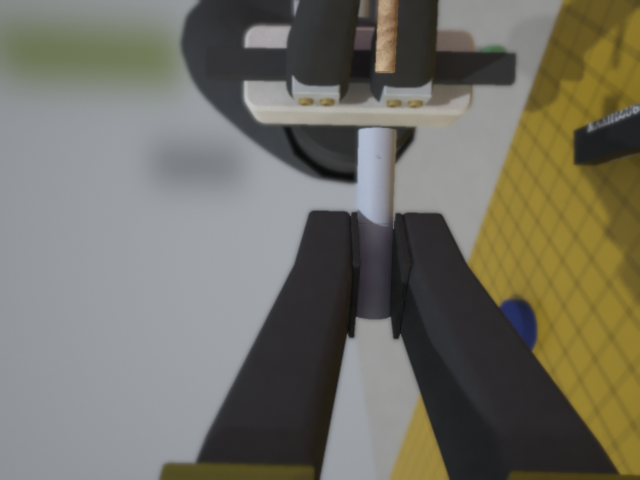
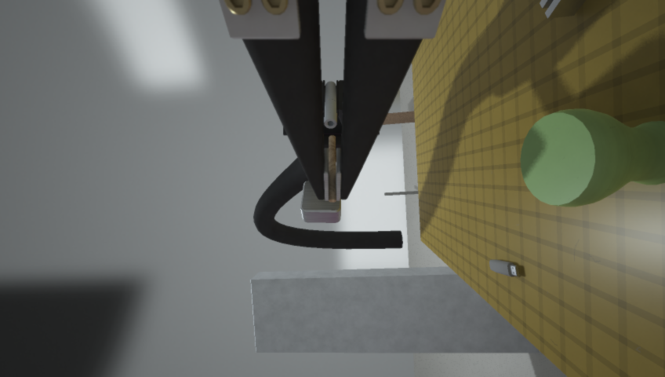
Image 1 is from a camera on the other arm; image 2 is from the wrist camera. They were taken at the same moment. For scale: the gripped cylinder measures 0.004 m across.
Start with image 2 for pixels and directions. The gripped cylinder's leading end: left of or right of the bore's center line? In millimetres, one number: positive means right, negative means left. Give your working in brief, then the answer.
Tip at (332, 137), bore at (330, 123)
Gap along the axis ≈ 12.0 mm
Pushed straight in, it lands at (332, 123)
Its miss has a component of 1.8 px right
Scale that way ≈ 1.58 px/mm
Offset = 1.8 / 1.58 = 1.1 mm
So: +1.1
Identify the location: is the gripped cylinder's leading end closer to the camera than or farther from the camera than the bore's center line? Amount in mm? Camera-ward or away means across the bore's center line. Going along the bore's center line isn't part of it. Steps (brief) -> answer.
Image 2: tip at (332, 137), bore at (330, 123)
Image 1: tip at (385, 71), bore at (377, 130)
Let g be the gap along the axis, d the offset away from image 2's camera, and s the offset to the right in image 2
s ≈ 1.2 mm
In image 2 it looks 8.0 mm out along the axis: 0.66 g + 0.75 d = 8.0
In image 1 it looks 11.9 mm out along the axis: 0.99 g + 0.14 d - 0.01 s = 11.9
Solving: g = 12.0 mm, d = 0.1 mm
So: 0.1 mm farther
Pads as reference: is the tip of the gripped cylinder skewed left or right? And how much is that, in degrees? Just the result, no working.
0 deg
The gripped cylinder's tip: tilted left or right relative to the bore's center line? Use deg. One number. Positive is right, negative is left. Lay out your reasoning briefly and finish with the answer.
Tip at (332, 137)
30 mm back along its center line: (332, 181)
If it were straight, that would be at (332, 177)
The difference has a component of 0.1 px right
At about 1.83 px/mm, that's 0.1 / 1.83 = 0.1 mm
Its rear end leans asin(0.1 / 30) = 0° that way
So: 0
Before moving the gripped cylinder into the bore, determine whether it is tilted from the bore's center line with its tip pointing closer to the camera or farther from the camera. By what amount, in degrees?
8 deg closer
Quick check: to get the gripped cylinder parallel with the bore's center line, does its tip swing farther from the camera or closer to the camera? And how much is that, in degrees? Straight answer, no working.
8 deg farther
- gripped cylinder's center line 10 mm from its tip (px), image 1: (387, 20)
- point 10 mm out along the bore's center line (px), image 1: (379, 81)
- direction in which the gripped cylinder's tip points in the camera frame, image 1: [-0.02, 0.97, 0.23]
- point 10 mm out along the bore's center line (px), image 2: (330, 135)
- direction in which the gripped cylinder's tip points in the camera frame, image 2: [0.00, -0.90, 0.43]
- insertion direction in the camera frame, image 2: [0.00, -0.83, 0.55]
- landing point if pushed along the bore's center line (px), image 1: (383, 130)
